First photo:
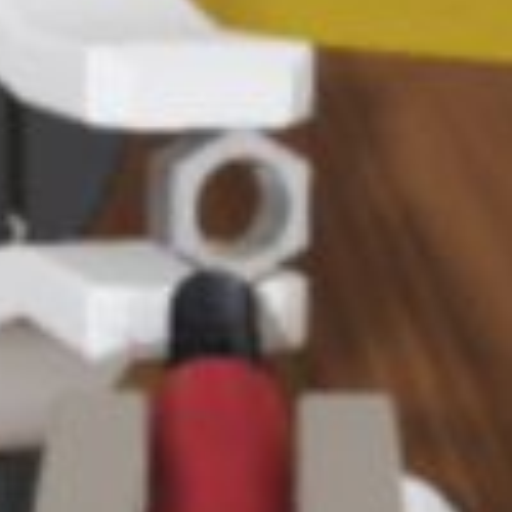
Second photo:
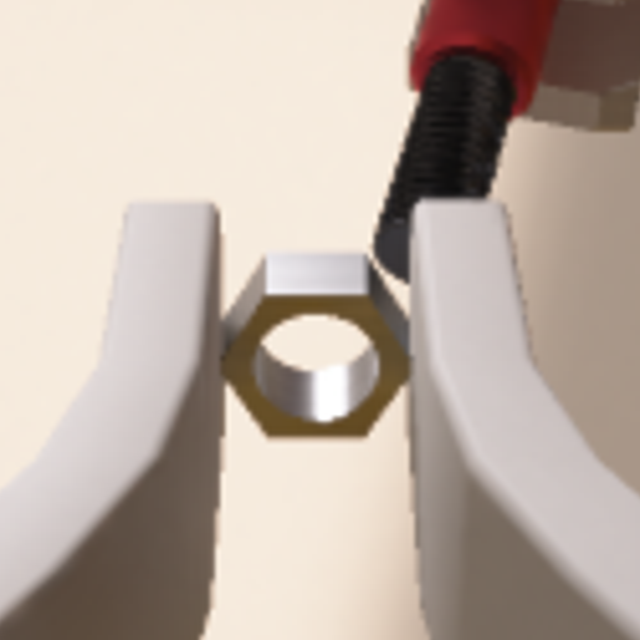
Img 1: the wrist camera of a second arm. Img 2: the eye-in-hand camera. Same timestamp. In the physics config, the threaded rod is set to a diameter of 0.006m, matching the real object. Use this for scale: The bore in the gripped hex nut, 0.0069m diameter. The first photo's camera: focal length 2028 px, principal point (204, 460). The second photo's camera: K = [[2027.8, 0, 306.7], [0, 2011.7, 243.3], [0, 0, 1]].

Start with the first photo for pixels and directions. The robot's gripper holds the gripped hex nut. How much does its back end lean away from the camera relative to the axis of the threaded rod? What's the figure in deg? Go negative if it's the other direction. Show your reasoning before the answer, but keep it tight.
Leading end at (242, 208)
10 mm back along its center line: (189, 188)
If it were straight, that would be at (238, 152)
The difference has a component of 28.0 px away from the camera
At about 13.4 px/mm, that's 28.0 / 13.4 = 2.1 mm
Its back end leans asin(2.1 / 10) = 12° that way, so its leading end points toward the camera
Answer: 12

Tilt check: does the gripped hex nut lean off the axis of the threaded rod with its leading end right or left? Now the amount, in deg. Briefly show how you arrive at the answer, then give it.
Leading end at (242, 208)
10 mm back along its center line: (189, 188)
If it were straight, that would be at (238, 152)
The difference has a component of 51.2 px left
At about 14.27 px/mm, that's 51.2 / 14.27 = 3.6 mm
Its back end leans asin(3.6 / 10) = 21° that way, so its leading end points right
Answer: right, 21°

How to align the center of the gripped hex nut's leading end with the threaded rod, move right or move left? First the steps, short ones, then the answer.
Leading end at (242, 208), threaded rod at (212, 307)
Gap along the axis ≈ 4.6 mm
Pushed straight on, it lands at (244, 236)
Its miss has a component of 35.8 px right
Scale that way ≈ 15.54 px/mm
Offset = 35.8 / 15.54 = 2.3 mm
Answer: left

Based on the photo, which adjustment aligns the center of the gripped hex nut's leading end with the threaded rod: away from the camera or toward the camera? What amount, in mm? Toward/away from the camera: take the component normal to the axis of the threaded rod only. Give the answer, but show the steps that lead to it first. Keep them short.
The first photo: leading end at (242, 208), threaded rod at (212, 307)
The second photo: leading end at (316, 320), threaded rod at (419, 257)
Let g be the gap along the axis, d the offset away from the first photo's camera, and s the offset to the right in the first photo
s ≈ 2.3 mm
In the first photo it looks 6.4 mm out along the axis: 0.43 g - 0.9 d + 0.02 s = 6.4
In the second photo it looks 5.2 mm out along the axis: 0.77 g - 0.05 d + 0.64 s = 5.2
Solving: g = 4.5 mm, d = -4.9 mm
Answer: away, 4.9 mm
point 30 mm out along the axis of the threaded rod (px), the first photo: (206, 141)
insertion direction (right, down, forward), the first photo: [0.01, 0.50, -0.87]
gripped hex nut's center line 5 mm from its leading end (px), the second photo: (316, 367)
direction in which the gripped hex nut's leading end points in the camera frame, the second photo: [0.00, -0.49, 0.87]
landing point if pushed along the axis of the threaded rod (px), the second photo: (335, 262)

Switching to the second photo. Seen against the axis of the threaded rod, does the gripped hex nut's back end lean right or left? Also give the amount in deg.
right, 10°

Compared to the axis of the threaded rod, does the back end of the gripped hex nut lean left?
no

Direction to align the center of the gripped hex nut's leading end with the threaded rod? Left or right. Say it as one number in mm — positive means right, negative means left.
4.6
